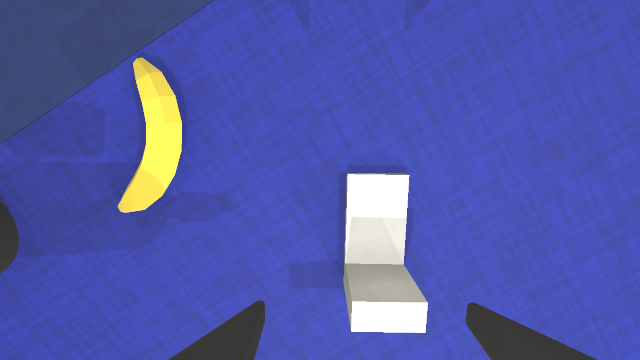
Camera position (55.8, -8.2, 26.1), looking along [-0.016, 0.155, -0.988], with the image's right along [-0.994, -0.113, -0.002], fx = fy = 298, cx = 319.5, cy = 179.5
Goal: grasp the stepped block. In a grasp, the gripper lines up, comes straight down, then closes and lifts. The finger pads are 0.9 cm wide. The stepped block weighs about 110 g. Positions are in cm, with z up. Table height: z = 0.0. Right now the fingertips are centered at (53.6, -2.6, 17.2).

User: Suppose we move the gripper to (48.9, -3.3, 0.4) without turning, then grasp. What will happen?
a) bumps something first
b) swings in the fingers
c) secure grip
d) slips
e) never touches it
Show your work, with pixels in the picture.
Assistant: Open fingertips: (354, 197) and (428, 198)
Their height above the table: 0.4 cm
Way in: a finger hits the stepped block at (354, 195).
Answer: a

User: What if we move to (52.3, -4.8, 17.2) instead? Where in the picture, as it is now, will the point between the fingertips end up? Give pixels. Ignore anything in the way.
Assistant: (417, 253)

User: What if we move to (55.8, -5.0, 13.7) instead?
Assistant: (311, 208)

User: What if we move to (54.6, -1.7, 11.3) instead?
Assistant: (328, 261)

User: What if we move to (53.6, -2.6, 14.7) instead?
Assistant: (356, 276)

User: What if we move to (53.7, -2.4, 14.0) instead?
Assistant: (351, 273)

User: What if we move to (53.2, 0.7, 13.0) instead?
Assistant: (351, 324)

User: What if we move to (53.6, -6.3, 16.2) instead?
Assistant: (375, 198)

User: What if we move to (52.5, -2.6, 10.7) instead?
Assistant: (368, 243)
